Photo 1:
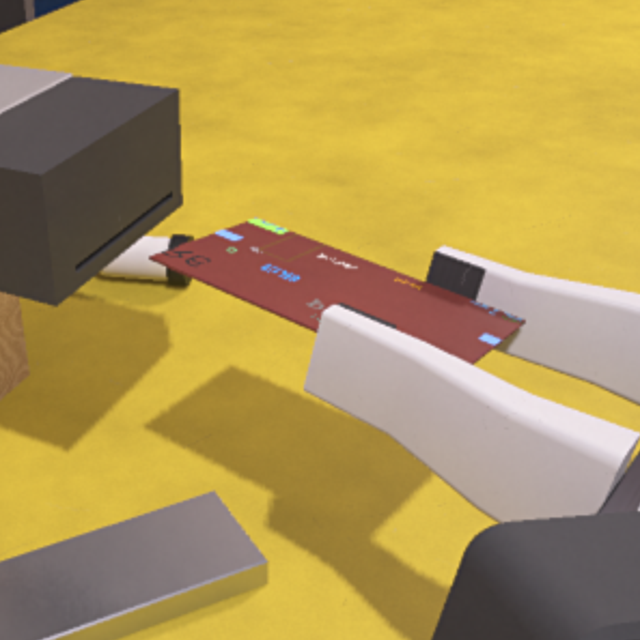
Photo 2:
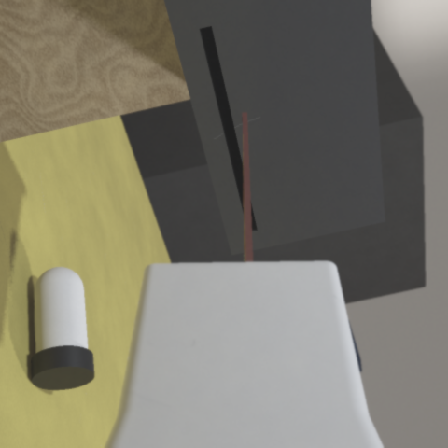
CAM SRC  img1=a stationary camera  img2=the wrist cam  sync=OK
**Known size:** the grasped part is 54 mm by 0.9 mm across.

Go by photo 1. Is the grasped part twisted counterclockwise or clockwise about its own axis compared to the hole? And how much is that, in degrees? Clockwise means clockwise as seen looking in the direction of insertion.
Clockwise, 10°
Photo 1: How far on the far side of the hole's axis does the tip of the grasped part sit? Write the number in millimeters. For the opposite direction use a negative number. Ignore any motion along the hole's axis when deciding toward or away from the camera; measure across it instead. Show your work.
Photo 1: tip at (205, 236), hole at (127, 229)
Photo 2: tip at (245, 234), hole at (231, 141)
Let g be the gap along the axis, d the offset away from photo 1's camera, and s the offset downward in photo 1
s ≈ -2.5 mm
In photo 1 it looks 22.7 mm out along the axis: 0.87 g + 0.49 d = 22.7
In photo 2 it looks -0.9 mm across the axis (right is positive): -0.48 d - 0.88 s = -0.9
Solving: g = 22.5 mm, d = 6.5 mm
Answer: 6.5
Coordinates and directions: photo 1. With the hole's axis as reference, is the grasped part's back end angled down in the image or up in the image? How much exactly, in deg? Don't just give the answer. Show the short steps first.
Tip at (205, 236)
50 mm back along its center line: (357, 298)
If it were straight, that would be at (372, 271)
The difference has a component of 29.8 px down in the image
At about 3.77 px/mm, that's 29.8 / 3.77 = 7.9 mm
Its back end leans asin(7.9 / 50) = 9° that way, so its tip points up in the image
Answer: Down, 9°
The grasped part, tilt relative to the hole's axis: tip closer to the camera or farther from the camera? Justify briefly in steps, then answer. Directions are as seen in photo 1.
If it were straight, the grasped part would be seen about 65° from end-on
It's seen about 60° from end-on
Its back end leans 65 - 60 = 5° closer to the camera, so its tip points farther from the camera
Answer: Farther
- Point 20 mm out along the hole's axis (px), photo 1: (187, 241)
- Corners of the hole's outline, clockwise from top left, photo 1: (75, 265), (172, 190), (172, 197), (76, 273)
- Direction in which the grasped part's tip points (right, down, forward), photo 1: [-0.75, -0.38, 0.53]
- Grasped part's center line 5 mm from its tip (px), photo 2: (246, 248)
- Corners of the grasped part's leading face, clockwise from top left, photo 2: (242, 119), (247, 118), (248, 329), (244, 329)
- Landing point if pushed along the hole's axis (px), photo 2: (232, 166)
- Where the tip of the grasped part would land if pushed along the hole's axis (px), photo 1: (139, 223)
